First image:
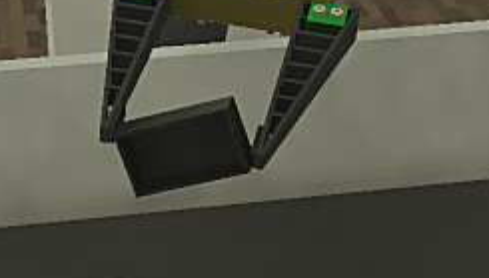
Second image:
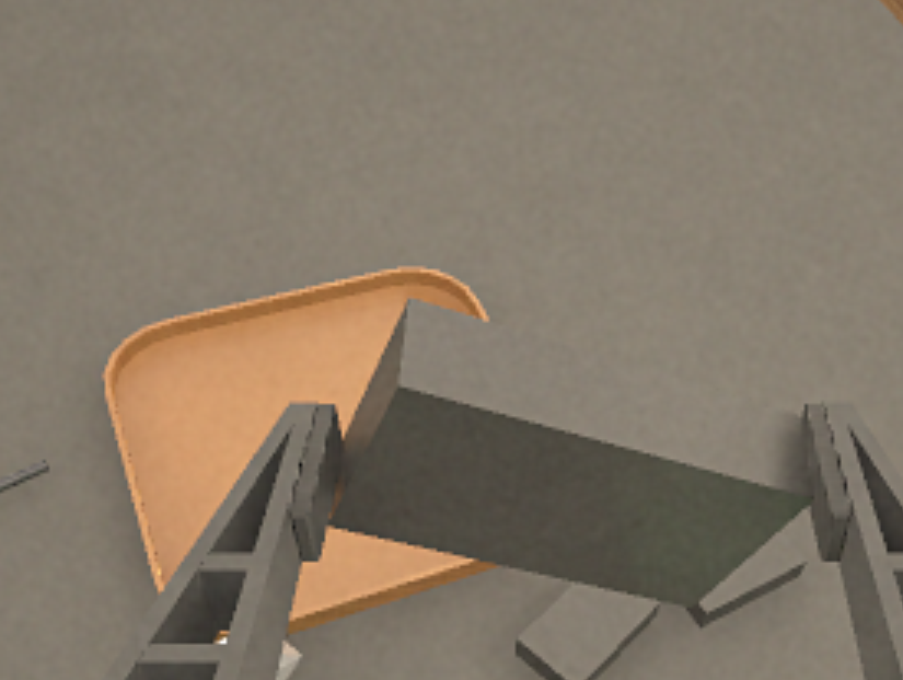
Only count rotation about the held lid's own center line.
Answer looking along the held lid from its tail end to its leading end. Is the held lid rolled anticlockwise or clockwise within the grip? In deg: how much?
Clockwise, 24°
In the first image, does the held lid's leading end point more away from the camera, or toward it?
Toward
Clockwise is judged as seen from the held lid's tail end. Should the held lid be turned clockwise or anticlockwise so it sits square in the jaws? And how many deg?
Anticlockwise, 24°
